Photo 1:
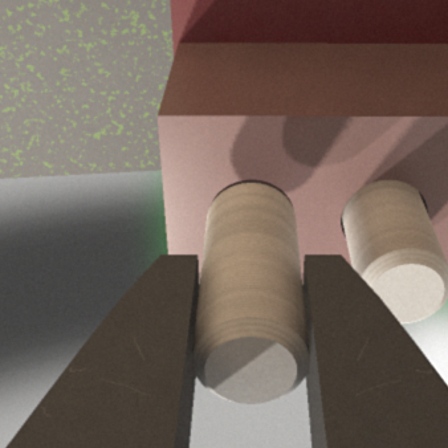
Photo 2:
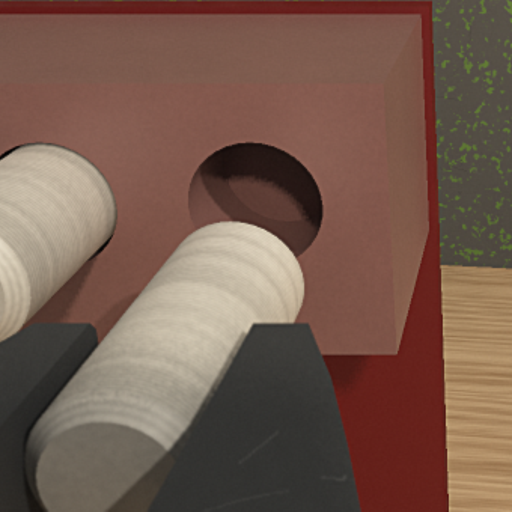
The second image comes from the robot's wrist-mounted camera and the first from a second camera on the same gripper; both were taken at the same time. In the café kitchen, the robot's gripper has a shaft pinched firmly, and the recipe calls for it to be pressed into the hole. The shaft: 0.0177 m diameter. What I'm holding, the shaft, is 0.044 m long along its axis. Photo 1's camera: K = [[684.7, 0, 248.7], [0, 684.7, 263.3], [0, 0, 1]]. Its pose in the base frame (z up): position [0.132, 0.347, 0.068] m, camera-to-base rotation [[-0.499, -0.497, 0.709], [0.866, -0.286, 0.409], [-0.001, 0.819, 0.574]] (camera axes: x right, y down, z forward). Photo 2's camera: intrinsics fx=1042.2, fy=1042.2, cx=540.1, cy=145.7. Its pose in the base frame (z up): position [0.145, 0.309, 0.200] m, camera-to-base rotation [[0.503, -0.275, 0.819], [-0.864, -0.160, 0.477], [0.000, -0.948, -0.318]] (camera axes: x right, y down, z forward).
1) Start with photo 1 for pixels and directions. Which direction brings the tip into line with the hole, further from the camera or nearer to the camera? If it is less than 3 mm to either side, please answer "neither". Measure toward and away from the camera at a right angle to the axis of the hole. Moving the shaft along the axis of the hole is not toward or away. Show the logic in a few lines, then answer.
Photo 1: tip at (251, 217), hole at (251, 218)
Photo 2: tip at (240, 277), hole at (255, 206)
Let g be the gap along the axis, d the offset away from photo 1's camera, and s the offset to the right in photo 1
s ≈ -0.1 mm
In photo 1 it looks -0.2 mm out along the axis: 0.52 g + 0.86 d = -0.2
In photo 2 it looks 8.9 mm out along the axis: 0.45 g - 0.72 d + 0.53 s = 8.9
Solving: g = 9.9 mm, d = -6.2 mm
Answer: further

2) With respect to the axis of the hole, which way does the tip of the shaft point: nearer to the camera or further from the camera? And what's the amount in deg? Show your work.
If it were straight, the shaft would be seen about 31° from end-on
It's seen about 31° from end-on
Its tail end leans 31 - 31 = 0°
Answer: 0 deg
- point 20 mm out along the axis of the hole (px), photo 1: (251, 271)
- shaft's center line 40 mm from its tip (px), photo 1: (250, 352)
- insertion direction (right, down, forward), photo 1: [0.00, -0.57, 0.82]
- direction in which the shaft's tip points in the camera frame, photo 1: [0.00, -0.57, 0.82]
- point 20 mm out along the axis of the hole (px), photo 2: (213, 267)
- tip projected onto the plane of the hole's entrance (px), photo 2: (259, 246)
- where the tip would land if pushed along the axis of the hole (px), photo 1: (251, 193)
